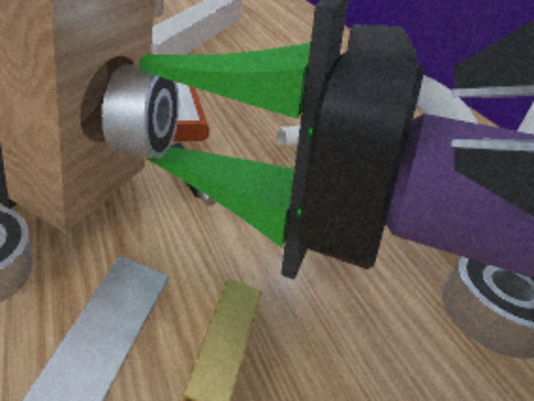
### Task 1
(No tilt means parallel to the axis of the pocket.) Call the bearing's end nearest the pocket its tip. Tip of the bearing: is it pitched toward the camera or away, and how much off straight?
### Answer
Toward, 3°
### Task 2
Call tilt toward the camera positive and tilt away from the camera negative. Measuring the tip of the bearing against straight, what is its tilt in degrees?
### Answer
+3°
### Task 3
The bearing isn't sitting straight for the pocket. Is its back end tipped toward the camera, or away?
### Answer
Away
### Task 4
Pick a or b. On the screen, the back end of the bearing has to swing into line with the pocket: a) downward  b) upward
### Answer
a
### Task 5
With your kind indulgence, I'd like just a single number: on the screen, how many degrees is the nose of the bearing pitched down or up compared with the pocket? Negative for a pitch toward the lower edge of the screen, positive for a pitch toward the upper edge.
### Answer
-16°
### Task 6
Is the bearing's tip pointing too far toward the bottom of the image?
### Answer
Yes
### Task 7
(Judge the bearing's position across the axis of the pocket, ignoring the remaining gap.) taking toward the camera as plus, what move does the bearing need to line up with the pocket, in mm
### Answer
+4.1 mm
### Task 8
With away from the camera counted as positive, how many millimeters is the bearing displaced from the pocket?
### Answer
4.1 mm
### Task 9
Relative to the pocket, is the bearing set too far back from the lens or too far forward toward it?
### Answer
Too far back from the lens, 4.1 mm.
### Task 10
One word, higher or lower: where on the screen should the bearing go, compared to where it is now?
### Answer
higher
